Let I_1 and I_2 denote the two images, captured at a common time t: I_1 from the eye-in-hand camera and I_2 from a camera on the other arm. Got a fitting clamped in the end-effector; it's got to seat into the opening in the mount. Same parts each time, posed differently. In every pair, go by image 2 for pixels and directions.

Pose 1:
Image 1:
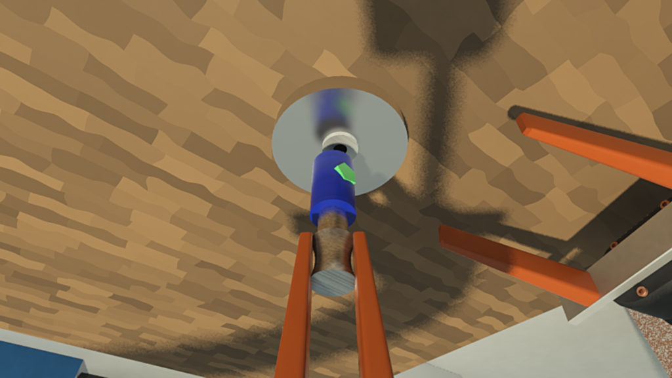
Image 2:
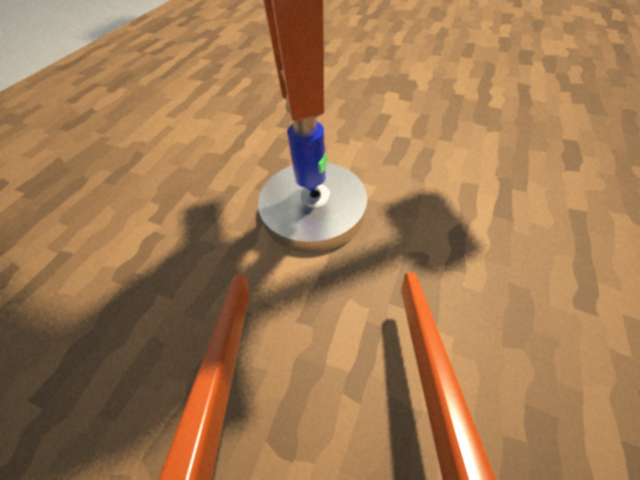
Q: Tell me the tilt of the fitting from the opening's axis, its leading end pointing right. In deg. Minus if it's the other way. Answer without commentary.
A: 0
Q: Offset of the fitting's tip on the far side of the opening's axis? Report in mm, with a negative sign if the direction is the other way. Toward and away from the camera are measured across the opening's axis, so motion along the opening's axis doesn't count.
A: 3.1
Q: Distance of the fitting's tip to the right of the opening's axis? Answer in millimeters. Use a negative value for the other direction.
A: -1.8
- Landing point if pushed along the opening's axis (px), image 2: (311, 190)

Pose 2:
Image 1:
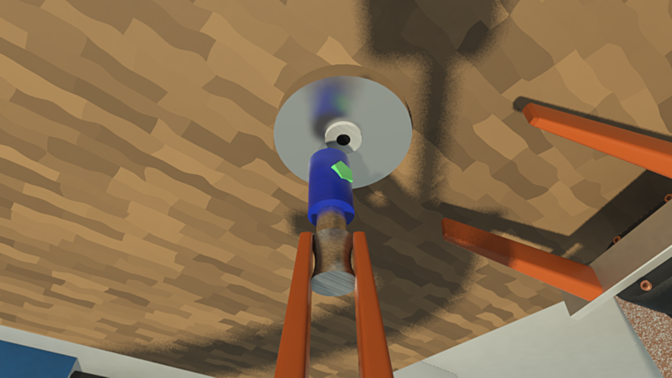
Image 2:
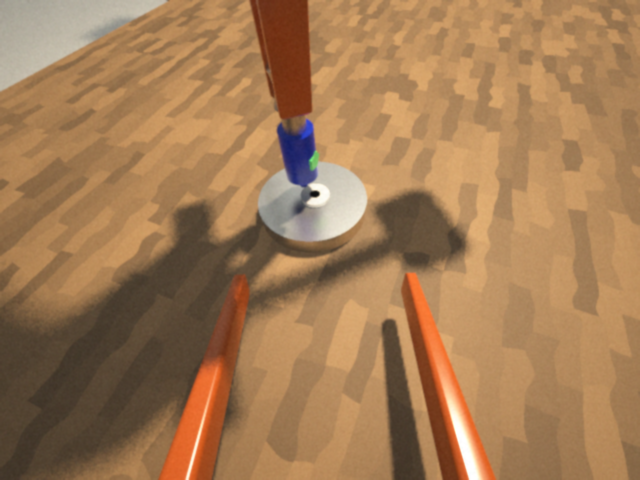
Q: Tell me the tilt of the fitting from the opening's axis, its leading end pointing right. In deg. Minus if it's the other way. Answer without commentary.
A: 1
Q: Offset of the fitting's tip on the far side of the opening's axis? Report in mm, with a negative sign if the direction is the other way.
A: 5.9
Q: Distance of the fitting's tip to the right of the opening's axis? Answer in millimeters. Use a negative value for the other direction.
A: -6.0
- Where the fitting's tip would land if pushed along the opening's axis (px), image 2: (304, 188)

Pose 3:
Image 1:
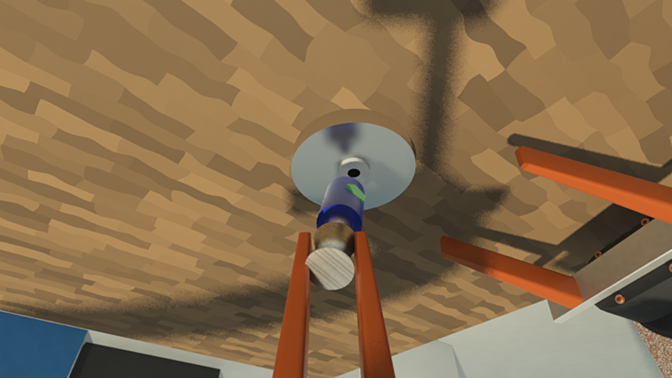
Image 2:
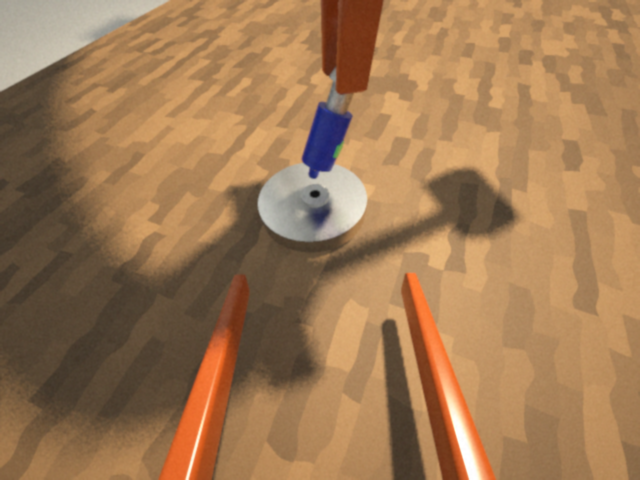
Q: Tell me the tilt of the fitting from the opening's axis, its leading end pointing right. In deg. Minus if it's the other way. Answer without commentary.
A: -22
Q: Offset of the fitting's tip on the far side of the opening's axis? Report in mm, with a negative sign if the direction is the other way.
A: 3.9
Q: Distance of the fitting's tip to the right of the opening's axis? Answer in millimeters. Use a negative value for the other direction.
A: -0.5
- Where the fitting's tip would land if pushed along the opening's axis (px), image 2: (313, 189)

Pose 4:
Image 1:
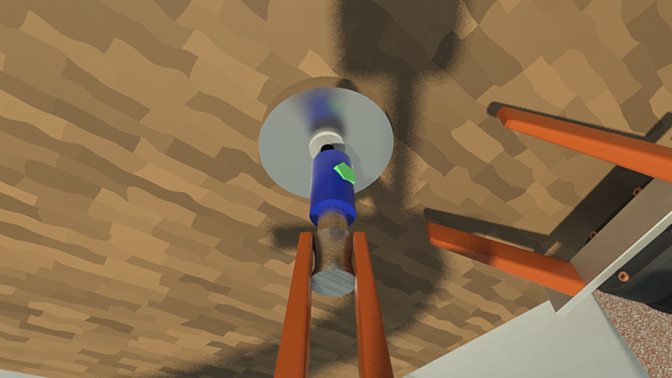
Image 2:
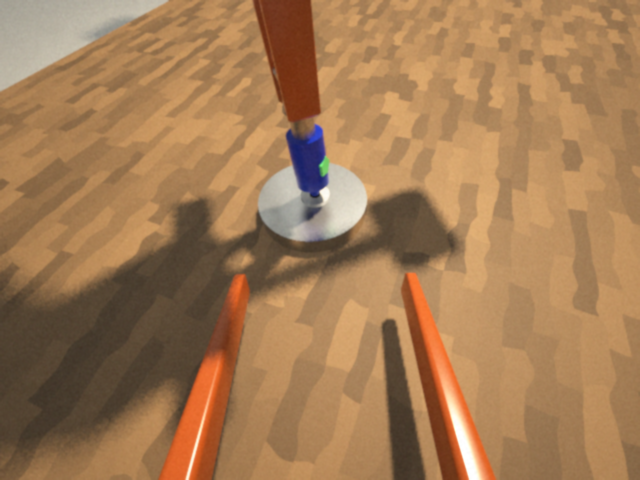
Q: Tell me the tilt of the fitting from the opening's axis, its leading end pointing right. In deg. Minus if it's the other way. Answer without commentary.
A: 4
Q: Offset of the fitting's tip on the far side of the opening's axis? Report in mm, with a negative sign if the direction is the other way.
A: -2.1
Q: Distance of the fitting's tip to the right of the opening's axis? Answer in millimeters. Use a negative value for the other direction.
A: 0.1
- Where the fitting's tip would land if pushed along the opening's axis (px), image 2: (315, 196)

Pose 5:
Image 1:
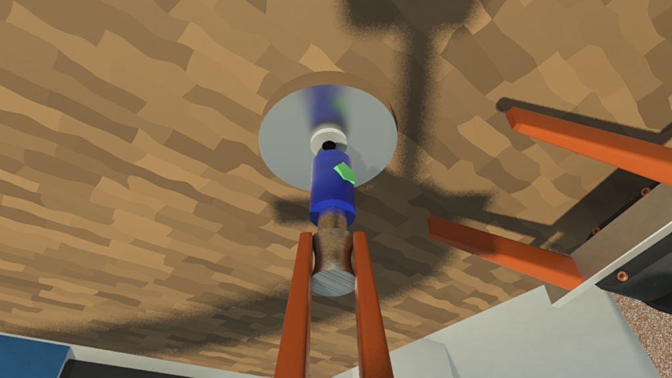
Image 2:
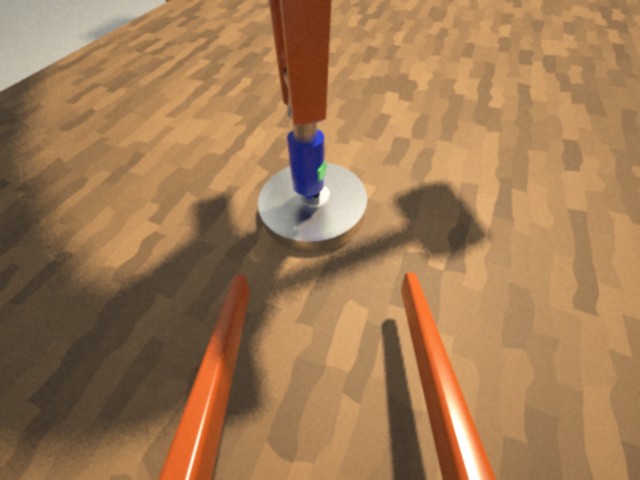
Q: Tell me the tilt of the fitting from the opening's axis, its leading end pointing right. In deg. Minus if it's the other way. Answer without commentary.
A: -3
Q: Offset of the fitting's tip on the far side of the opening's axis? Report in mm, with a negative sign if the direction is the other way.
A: -2.3
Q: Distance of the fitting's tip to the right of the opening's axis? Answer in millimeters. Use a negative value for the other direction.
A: -3.8
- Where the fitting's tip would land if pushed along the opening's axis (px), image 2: (309, 197)
